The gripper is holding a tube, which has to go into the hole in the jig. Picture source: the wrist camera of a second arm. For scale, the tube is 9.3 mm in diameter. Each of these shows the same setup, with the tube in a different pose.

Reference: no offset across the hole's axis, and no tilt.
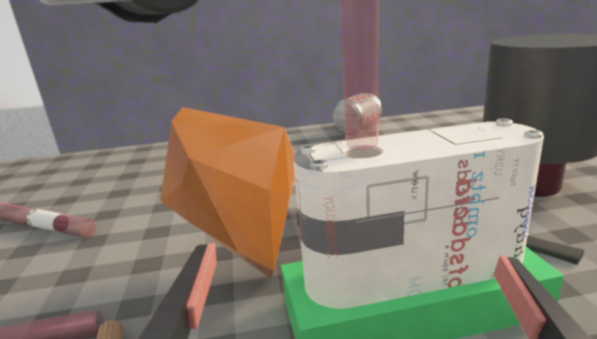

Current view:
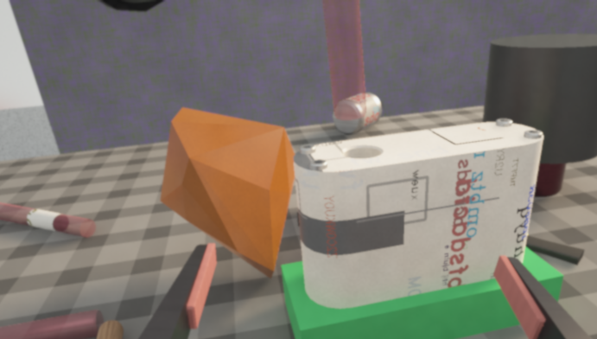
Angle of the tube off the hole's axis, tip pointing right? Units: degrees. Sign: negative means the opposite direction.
3
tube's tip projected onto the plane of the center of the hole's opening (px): (351,147)
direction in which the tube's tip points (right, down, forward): [0.12, 0.88, 0.47]
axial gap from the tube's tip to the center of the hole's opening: 9.6 mm
